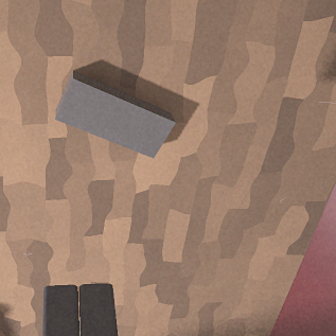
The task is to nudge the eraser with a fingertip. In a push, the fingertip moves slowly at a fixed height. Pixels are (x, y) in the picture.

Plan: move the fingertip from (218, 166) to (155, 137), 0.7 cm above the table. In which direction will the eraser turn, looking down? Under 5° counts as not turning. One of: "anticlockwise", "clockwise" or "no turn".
no turn
